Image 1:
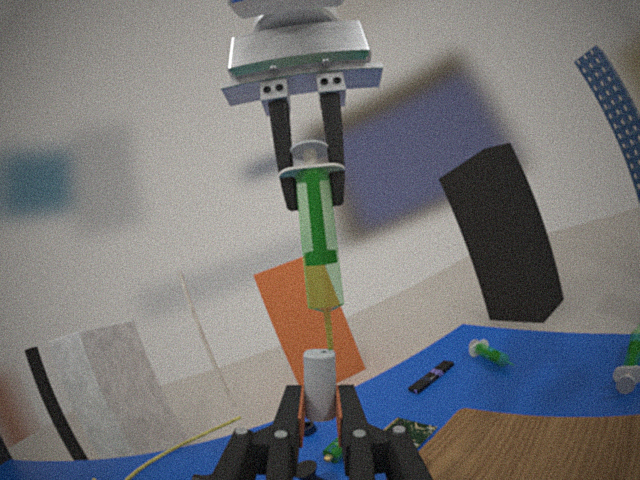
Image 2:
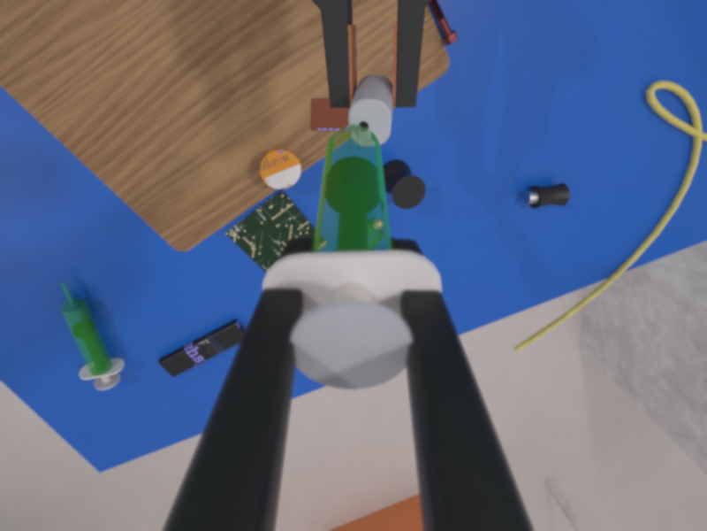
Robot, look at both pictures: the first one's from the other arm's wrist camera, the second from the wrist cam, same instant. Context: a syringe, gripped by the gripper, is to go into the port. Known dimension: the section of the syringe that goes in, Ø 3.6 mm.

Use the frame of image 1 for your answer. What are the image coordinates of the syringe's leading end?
(330, 349)
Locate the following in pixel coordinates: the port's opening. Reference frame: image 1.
(324, 352)
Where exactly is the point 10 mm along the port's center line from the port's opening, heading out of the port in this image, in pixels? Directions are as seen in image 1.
(323, 333)
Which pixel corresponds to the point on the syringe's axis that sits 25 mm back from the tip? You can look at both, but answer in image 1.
(325, 301)
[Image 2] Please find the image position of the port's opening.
(363, 126)
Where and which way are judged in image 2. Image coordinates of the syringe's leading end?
(353, 127)
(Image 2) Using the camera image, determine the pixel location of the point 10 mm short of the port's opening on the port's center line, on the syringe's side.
(361, 136)
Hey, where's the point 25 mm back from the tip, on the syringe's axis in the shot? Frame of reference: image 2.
(353, 155)
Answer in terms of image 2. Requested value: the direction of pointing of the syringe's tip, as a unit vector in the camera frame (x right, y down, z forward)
[0.00, -0.61, 0.79]
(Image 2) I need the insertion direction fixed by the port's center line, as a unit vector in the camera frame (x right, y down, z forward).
[0.10, -0.59, 0.80]
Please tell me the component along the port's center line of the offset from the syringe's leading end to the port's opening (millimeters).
1.3
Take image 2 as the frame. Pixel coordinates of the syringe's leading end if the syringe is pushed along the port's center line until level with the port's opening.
(354, 126)
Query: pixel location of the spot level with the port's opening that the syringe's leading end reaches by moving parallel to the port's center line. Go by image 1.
(330, 352)
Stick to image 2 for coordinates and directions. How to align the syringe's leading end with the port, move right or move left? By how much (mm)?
3.4 mm right
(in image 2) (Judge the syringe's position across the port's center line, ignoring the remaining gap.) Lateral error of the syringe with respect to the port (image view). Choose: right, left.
Left
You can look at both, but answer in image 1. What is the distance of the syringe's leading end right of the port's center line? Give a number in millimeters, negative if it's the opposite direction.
+3.5
